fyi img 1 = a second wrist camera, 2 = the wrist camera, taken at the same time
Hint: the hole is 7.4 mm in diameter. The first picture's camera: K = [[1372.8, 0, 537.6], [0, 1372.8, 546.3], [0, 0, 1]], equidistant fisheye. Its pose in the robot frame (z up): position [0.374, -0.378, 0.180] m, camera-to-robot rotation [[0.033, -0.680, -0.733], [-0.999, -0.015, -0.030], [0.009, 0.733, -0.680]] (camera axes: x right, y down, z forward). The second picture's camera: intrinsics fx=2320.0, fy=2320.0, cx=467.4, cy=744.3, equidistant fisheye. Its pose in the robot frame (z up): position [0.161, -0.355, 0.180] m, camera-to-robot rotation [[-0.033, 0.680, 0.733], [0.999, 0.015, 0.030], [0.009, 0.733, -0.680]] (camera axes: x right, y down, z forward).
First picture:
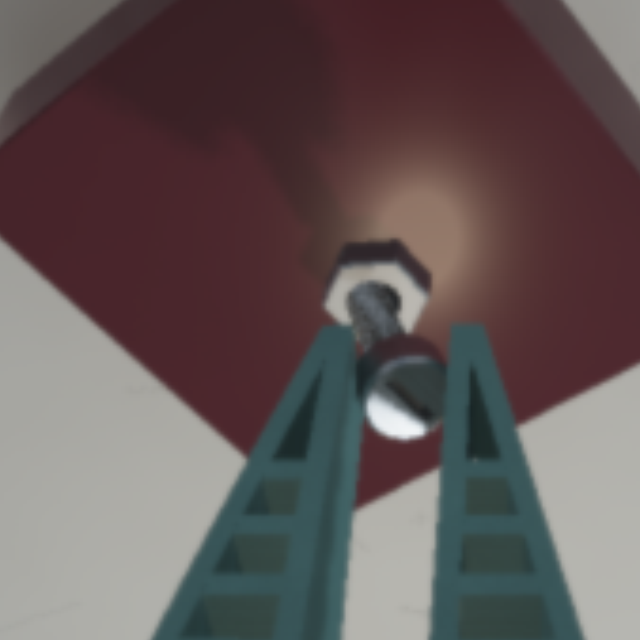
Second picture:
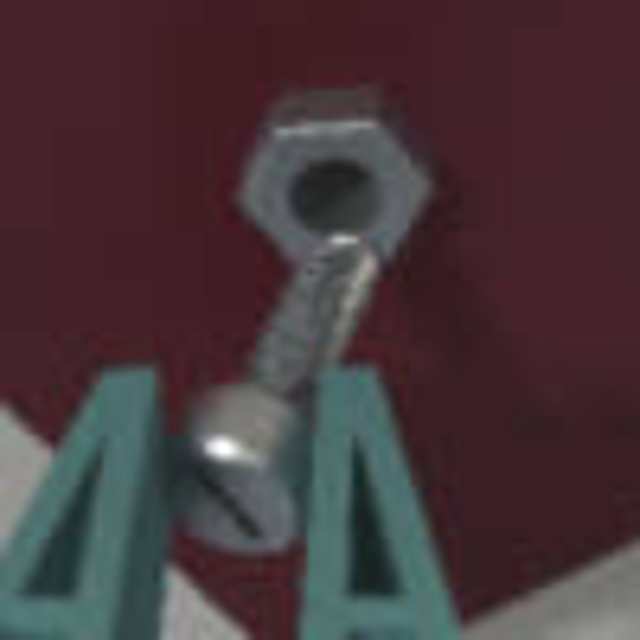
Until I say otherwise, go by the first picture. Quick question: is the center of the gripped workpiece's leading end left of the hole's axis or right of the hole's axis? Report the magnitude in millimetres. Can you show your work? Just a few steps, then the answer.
Leading end at (366,299), hole at (375,302)
Gap along the axis ≈ 3.7 mm
Pushed straight in, it lands at (368,283)
Its miss has a component of 8.9 px left
Scale that way ≈ 7.36 px/mm
Offset = 8.9 / 7.36 = 1.2 mm
=> 1.2 mm left

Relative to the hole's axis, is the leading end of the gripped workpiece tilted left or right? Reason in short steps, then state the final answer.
Leading end at (366,299)
20 mm back along its center line: (399,376)
If it were straight, that would be at (352,398)
The difference has a component of 43.3 px right
At about 8.23 px/mm, that's 43.3 / 8.23 = 5.3 mm
Its back end leans asin(5.3 / 20) = 15° that way, so its leading end points left
=> Left

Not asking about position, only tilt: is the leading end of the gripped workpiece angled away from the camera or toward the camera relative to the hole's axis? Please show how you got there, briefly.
Leading end at (366,299)
20 mm back along its center line: (399,376)
If it were straight, that would be at (352,398)
The difference has a component of 22.6 px toward the camera
At about 6.23 px/mm, that's 22.6 / 6.23 = 3.6 mm
Its back end leans asin(3.6 / 20) = 10° that way, so its leading end points away from the camera
=> Away

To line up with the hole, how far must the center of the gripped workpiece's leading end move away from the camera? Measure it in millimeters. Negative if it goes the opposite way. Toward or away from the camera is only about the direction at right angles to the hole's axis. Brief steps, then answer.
The first picture: leading end at (366,299), hole at (375,302)
The second picture: leading end at (343,261), hole at (335,198)
Let g be the gap along the axis, d the offset away from the first picture's camera, and s the offset to the right in the first picture
s ≈ -1.2 mm
In the first picture it looks -0.3 mm out along the axis: 0.61 g + 0.79 d = -0.3
In the second picture it looks 4.8 mm out along the axis: 0.56 g - 0.83 d - 0.08 s = 4.8
Solving: g = 3.7 mm, d = -3.2 mm
=> +3.2

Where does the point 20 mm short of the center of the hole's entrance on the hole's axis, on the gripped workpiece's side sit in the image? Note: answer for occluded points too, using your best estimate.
(362,398)

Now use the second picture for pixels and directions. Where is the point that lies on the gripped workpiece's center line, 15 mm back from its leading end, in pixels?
(277,396)

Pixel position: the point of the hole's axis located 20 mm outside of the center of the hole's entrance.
(325,355)

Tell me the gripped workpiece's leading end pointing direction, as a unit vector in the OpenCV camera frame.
[0.28, -0.78, 0.55]

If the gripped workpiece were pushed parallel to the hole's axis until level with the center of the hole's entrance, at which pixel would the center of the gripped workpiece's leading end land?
(344,233)

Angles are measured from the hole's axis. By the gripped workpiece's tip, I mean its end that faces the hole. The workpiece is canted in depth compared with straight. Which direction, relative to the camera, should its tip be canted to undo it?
Away from the camera

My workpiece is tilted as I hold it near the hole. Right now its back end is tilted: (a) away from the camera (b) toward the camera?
a

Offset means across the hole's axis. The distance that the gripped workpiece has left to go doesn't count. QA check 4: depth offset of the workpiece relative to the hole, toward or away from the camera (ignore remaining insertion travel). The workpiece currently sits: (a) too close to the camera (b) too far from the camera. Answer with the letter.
b

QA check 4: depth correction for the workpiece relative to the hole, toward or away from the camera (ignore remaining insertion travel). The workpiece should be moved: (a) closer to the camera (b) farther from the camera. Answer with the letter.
a
